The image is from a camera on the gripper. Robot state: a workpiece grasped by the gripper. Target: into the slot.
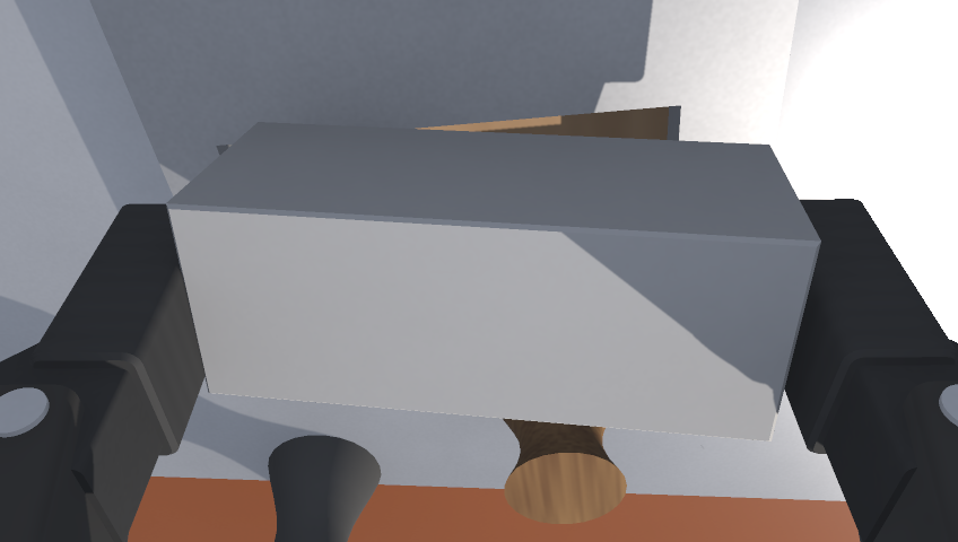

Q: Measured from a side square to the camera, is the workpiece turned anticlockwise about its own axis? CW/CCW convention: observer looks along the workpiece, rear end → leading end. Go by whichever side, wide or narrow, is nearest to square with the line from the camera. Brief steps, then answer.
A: Across its leading end, its midline runs from (272, 206) to (751, 233)
Square to the camera, that would run from (270, 164) to (738, 275)
So it's rolled about 11° anticlockwise
Final answer: Yes
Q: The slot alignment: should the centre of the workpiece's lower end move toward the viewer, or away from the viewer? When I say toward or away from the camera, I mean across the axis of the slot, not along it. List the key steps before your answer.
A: Leading end at (503, 219), slot at (454, 201)
Gap along the axis ≈ 10.9 mm
Pushed straight in, it lands at (501, 171)
Its miss has a component of 30.4 px toward the viewer
Scale that way ≈ 6.11 px/mm
Offset = 30.4 / 6.11 = 5.0 mm
Final answer: Away
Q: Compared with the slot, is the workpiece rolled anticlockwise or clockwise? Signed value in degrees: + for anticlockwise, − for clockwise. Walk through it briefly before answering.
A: Across its leading end, its midline runs from (272, 206) to (751, 233)
Matched to the slot, that would run from (275, 224) to (754, 214)
So it's rolled about 5° clockwise
Final answer: -5
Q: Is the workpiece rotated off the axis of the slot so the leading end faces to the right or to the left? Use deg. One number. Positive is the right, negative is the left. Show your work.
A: Leading end at (503, 219)
20 mm back along its center line: (482, 306)
If it were straight, that would be at (506, 332)
The difference has a component of 24.4 px to the left
At about 9.7 px/mm, that's 24.4 / 9.7 = 2.5 mm
Its rear end leans asin(2.5 / 20) = 7° that way, so its leading end points to the right
Final answer: 7
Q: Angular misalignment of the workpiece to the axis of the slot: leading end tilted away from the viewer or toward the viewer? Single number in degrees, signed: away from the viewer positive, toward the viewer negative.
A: 10
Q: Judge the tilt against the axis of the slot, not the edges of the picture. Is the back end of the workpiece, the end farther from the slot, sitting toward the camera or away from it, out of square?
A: Toward the camera
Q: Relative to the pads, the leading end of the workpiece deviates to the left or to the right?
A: Right
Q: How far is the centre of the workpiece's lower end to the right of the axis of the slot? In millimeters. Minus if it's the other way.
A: 6.4
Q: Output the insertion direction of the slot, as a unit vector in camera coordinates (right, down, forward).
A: [0.01, -0.64, 0.77]
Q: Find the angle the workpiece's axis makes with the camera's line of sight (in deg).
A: 27°
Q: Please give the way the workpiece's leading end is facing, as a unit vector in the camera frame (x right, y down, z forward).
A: [0.13, -0.50, 0.86]
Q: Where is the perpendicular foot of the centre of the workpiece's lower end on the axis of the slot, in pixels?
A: (452, 250)
